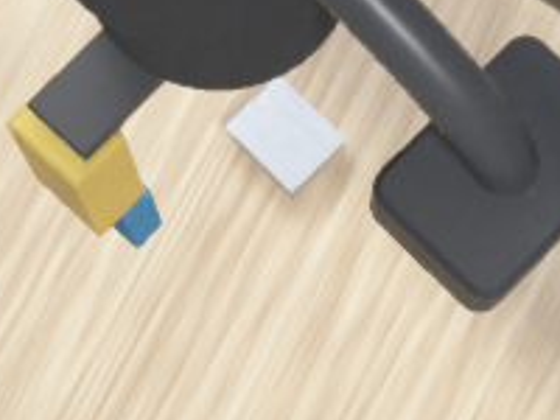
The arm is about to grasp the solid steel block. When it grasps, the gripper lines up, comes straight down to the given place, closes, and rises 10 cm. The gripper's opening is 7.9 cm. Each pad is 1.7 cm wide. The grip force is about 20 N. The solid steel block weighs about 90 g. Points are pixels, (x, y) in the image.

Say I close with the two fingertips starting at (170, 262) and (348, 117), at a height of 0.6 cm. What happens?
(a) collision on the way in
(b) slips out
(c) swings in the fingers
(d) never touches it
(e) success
e
